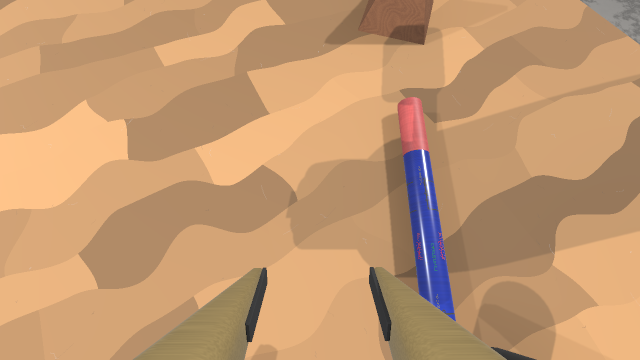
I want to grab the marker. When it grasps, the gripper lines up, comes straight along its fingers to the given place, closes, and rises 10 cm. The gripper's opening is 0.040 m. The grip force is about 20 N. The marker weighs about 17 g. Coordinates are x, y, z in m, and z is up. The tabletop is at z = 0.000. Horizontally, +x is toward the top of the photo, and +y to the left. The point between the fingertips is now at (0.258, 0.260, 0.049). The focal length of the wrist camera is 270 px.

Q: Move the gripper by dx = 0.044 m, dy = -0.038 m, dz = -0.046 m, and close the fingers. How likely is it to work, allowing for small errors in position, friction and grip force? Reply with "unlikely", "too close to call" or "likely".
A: unlikely

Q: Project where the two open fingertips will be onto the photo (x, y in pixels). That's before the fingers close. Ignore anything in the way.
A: (347, 202) and (412, 202)

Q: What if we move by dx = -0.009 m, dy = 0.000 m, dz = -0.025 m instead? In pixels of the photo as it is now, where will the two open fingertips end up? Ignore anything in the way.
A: (275, 299) and (361, 298)

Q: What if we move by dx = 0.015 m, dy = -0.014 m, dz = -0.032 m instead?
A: (306, 248) and (382, 248)

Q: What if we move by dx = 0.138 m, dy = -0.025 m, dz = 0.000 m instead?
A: (327, 27) and (395, 27)
